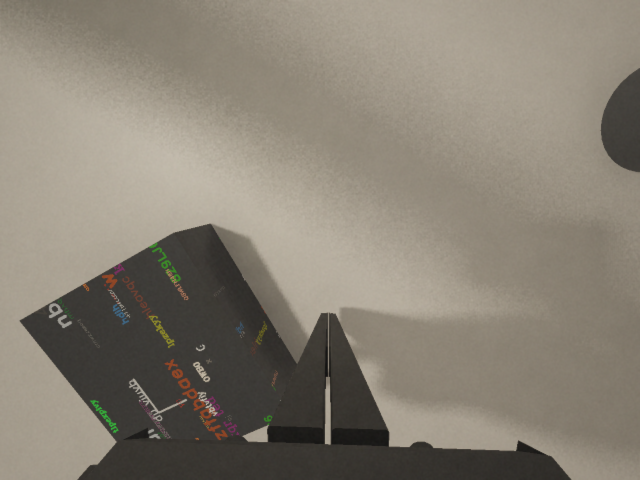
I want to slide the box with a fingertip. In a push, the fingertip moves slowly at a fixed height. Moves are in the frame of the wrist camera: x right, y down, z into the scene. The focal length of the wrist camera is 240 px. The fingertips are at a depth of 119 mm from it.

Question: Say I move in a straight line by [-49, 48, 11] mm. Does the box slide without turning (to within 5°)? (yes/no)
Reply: no

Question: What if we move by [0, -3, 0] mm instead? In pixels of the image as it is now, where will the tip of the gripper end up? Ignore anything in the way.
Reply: [328, 318]
